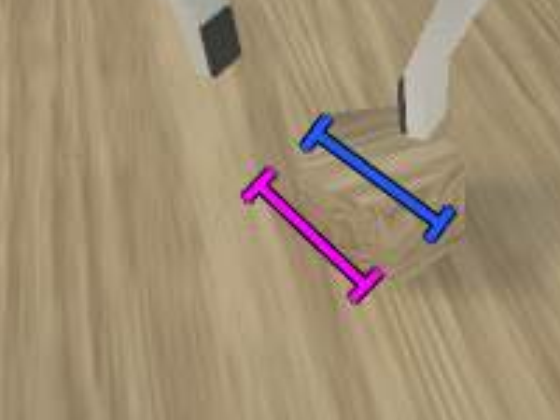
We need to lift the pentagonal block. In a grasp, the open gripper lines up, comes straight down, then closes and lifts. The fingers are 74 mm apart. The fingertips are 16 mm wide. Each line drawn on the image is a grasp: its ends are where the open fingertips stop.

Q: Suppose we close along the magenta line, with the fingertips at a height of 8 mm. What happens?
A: A finger catches its edge, and pushes it aside.
